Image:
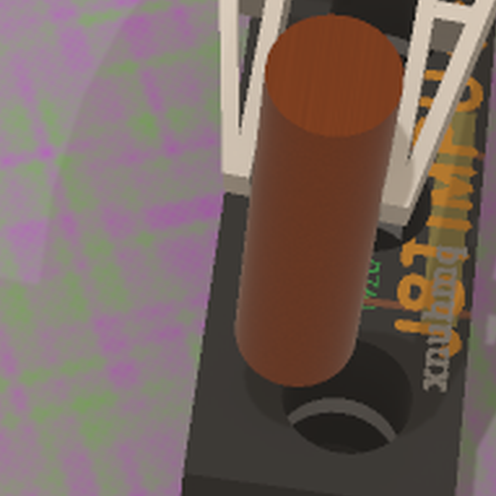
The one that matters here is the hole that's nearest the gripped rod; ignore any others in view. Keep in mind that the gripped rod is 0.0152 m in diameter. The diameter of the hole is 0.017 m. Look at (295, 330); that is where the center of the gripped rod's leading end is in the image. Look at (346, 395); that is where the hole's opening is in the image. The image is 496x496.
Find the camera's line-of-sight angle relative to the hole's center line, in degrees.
30.9
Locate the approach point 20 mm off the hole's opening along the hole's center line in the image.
(360, 312)
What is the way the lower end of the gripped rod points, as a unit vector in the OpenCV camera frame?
[-0.04, 0.55, 0.84]
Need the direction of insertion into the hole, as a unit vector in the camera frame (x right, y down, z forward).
[-0.05, 0.64, 0.77]
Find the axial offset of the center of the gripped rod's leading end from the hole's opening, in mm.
13.3
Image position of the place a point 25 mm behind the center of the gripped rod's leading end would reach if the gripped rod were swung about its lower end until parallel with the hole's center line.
(310, 219)
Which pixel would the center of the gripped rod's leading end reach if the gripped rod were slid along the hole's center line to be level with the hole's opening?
(288, 385)
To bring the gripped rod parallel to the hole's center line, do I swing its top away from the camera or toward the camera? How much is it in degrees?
6.4° away
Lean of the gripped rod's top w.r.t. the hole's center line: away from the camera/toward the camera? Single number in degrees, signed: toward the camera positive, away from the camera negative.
6.4
